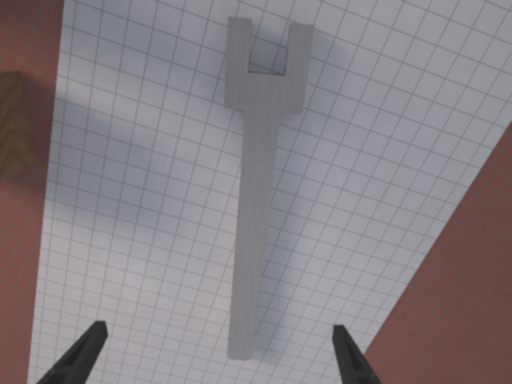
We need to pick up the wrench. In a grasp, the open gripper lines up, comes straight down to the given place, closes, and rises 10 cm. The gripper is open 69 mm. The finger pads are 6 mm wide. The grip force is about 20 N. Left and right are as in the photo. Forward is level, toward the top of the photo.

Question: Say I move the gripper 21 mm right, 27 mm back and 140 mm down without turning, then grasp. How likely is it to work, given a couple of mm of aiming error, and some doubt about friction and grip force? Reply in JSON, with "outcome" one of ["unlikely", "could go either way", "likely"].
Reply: {"outcome": "likely"}

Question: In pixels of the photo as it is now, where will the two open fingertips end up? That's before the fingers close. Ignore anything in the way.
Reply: (222, 205) and (320, 207)
